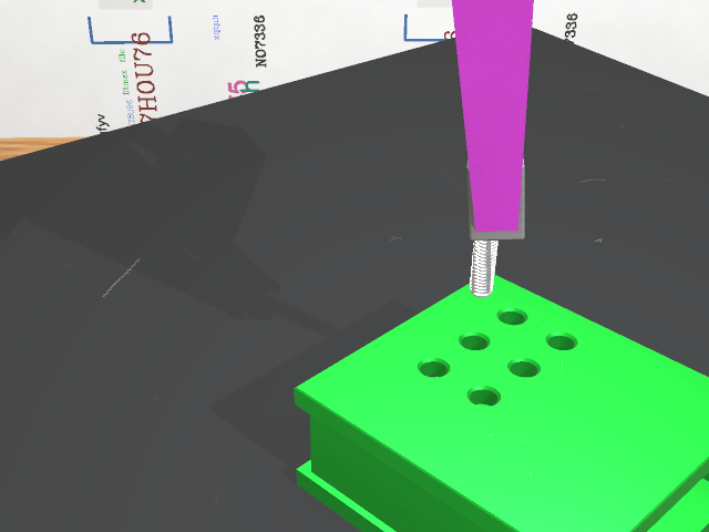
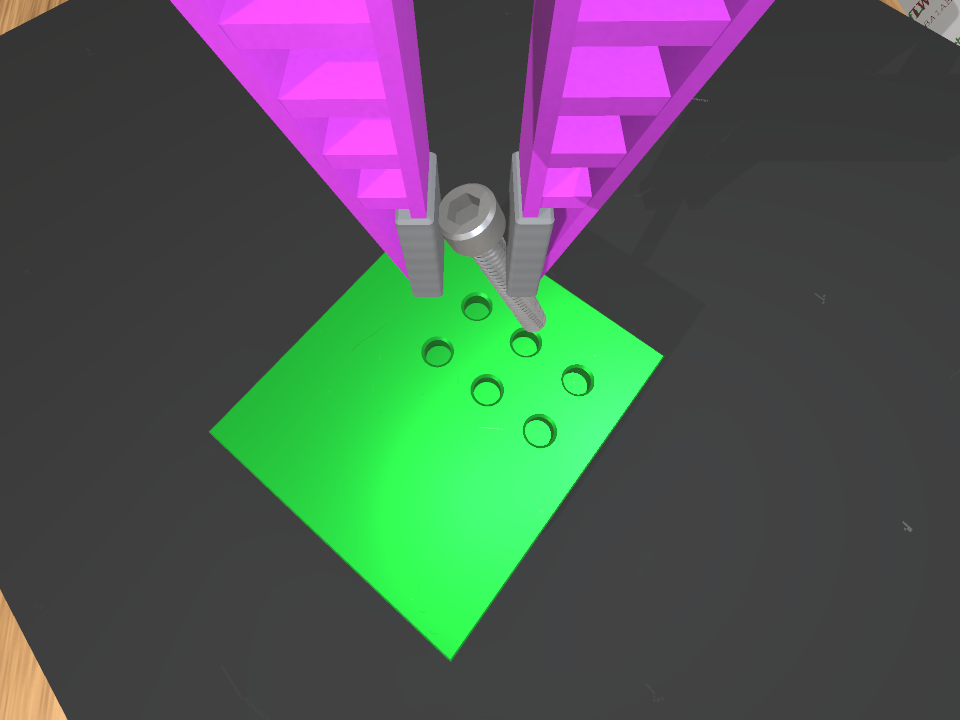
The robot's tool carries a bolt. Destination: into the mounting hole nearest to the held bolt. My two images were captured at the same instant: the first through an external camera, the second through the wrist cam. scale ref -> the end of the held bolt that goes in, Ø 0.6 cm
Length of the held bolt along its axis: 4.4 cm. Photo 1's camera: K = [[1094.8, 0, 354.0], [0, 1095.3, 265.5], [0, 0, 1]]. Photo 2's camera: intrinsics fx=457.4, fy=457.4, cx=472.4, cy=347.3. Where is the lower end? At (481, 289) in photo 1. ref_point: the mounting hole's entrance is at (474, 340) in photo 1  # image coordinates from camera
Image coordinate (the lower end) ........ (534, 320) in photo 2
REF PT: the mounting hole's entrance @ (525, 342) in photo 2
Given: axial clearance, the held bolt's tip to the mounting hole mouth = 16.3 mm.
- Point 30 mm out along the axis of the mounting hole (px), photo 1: (482, 243)
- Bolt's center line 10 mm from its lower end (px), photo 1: (483, 265)
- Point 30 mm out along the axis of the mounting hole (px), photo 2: (541, 291)
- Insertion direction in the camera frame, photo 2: [0.01, 0.32, 0.95]
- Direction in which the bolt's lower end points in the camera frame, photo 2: [0.34, 0.30, 0.89]
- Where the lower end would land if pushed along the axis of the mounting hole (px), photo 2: (526, 344)
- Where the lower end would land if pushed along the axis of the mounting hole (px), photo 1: (476, 340)

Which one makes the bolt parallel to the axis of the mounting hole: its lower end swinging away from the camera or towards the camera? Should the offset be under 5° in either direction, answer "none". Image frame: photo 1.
Towards

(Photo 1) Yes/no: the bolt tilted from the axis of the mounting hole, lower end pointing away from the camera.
Yes

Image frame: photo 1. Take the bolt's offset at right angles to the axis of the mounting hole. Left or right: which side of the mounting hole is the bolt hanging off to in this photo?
right

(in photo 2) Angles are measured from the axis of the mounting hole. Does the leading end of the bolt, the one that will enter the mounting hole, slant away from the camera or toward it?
away

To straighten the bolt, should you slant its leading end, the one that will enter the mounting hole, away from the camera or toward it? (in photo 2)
toward
